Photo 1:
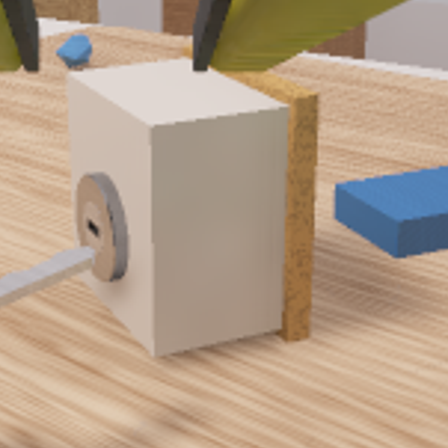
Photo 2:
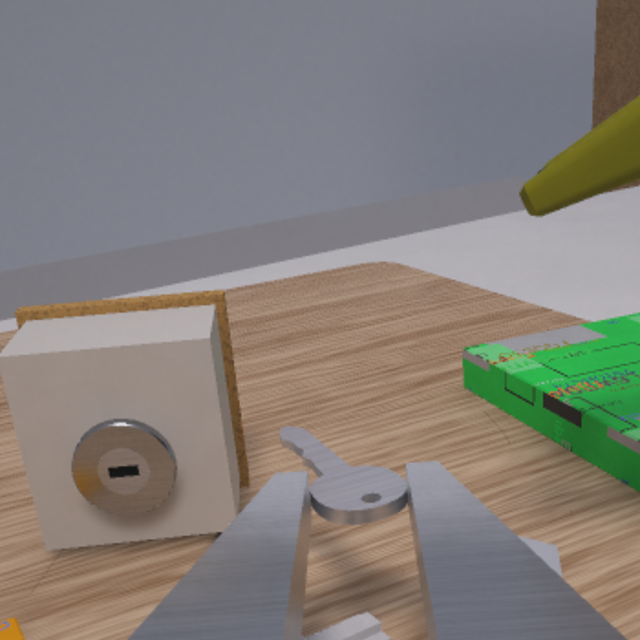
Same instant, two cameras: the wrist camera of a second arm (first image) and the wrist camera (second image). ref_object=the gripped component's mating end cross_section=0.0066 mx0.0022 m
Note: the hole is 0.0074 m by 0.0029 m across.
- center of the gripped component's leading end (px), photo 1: (91, 253)
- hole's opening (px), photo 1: (93, 228)
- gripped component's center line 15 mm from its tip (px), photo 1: (29, 279)
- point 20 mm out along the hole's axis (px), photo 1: (9, 242)
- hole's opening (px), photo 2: (123, 471)
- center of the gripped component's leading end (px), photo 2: (285, 431)
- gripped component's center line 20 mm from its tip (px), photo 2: (321, 462)
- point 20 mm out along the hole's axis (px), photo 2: (112, 506)
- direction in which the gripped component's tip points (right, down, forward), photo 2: [-0.47, -0.40, 0.79]
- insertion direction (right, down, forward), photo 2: [-0.12, -0.45, 0.89]
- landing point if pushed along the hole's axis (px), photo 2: (283, 407)
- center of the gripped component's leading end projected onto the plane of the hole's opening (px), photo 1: (168, 239)
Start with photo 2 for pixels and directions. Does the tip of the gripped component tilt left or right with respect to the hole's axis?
left
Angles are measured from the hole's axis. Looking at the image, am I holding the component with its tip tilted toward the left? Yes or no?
Yes
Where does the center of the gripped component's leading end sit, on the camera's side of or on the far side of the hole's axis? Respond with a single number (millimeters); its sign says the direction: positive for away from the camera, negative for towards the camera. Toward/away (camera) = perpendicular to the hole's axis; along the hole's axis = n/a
-23.3
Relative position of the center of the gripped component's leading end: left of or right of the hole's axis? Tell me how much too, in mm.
36.4 mm right
